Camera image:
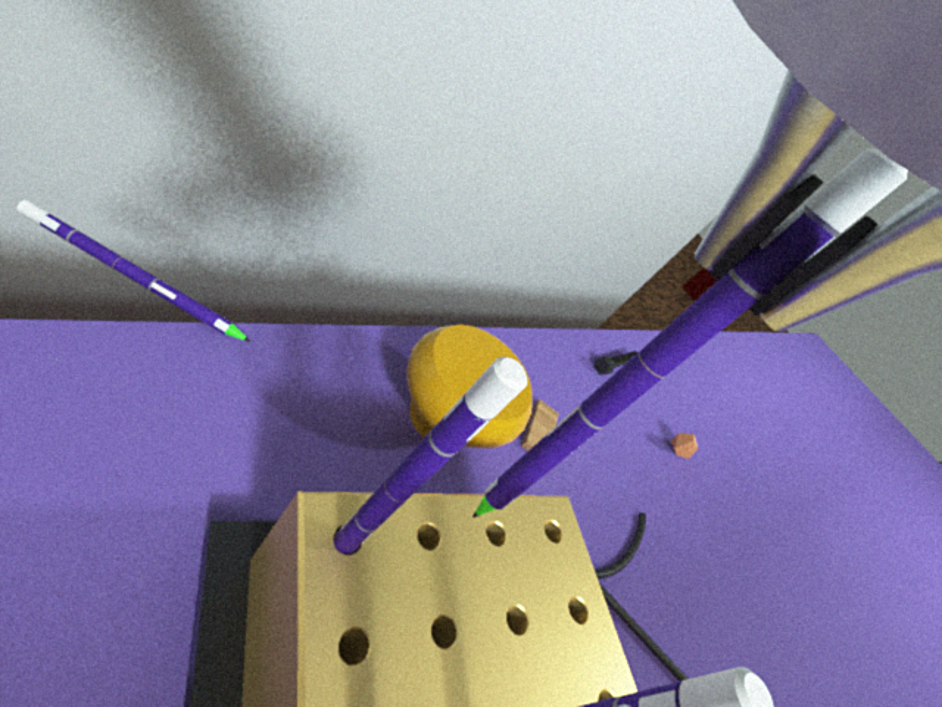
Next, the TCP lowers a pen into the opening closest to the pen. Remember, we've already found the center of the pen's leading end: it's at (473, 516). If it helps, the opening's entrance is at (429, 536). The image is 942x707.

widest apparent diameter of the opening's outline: 27 px
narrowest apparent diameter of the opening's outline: 22 px
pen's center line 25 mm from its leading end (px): (519, 477)
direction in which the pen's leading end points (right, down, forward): [-0.51, 0.65, 0.57]
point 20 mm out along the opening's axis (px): (458, 512)
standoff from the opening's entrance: 21 mm
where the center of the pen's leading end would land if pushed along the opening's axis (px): (441, 541)
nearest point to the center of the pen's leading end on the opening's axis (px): (460, 511)
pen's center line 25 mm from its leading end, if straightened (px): (519, 481)
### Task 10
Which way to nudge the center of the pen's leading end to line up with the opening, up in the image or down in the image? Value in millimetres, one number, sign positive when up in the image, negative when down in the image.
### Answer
4
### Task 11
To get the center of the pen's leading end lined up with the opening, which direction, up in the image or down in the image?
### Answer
up
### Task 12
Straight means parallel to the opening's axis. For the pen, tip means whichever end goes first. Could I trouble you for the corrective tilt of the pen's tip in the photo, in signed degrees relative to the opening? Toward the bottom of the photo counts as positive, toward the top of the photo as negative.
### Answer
-2.0°
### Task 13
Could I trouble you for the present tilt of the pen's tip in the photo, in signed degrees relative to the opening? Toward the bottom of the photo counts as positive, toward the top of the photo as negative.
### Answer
+2.0°
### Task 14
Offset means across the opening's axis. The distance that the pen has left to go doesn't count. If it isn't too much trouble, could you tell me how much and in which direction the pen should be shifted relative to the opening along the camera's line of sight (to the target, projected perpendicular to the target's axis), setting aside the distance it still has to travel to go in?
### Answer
3 mm toward the camera
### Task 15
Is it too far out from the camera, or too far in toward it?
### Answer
Too far out from the camera, 3 mm.
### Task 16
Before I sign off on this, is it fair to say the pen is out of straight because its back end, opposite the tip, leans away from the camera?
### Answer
Yes
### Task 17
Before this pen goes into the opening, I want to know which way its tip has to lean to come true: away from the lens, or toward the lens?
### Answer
Away from the lens
